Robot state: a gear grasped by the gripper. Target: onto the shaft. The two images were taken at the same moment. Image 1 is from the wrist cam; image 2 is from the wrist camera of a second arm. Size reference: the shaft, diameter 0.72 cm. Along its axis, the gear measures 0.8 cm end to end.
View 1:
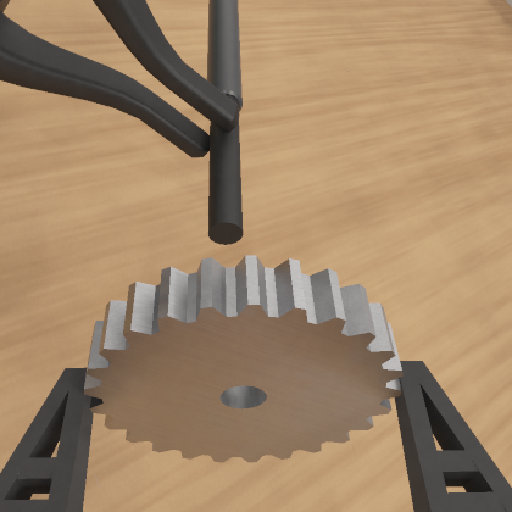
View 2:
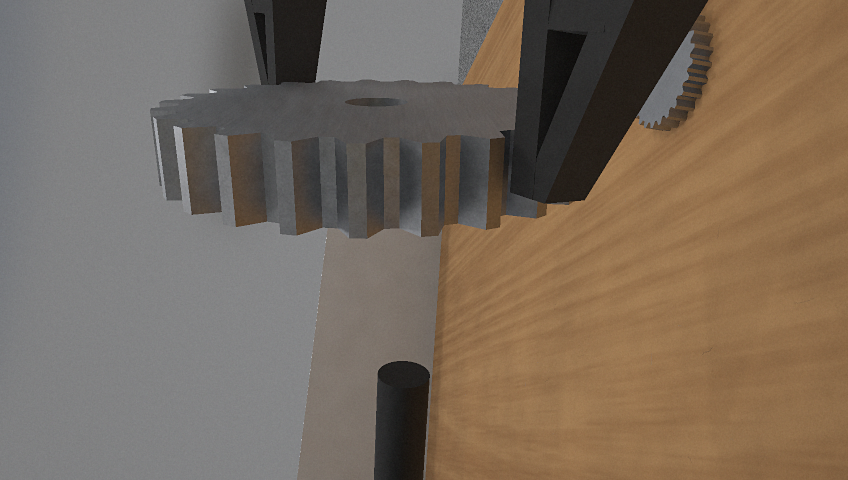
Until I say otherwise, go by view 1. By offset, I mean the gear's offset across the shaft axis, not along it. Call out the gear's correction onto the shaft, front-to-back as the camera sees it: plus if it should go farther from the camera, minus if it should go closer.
+3.7 mm
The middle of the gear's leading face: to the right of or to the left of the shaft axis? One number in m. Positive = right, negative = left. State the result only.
0.0025
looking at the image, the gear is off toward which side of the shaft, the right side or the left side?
the right side
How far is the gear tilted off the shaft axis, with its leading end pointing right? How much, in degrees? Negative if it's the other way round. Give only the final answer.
-1
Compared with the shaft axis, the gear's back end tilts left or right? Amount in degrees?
Right, 1°
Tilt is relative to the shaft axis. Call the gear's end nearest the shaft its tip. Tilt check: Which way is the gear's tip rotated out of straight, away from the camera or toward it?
The tip is rotated 3° away from the camera.
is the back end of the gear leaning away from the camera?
no
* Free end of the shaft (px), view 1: (225, 233)
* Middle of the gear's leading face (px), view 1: (241, 350)
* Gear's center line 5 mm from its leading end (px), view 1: (242, 378)
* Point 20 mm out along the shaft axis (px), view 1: (226, 319)
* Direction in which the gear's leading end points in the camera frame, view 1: [-0.01, -0.67, 0.74]
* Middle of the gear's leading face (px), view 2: (377, 170)
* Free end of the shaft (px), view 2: (403, 374)
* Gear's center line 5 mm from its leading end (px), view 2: (376, 129)
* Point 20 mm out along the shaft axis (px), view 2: (410, 236)
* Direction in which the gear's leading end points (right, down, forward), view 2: [-0.01, 0.94, 0.34]
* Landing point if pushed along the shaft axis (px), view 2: (370, 372)
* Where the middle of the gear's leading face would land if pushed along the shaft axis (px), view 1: (237, 221)
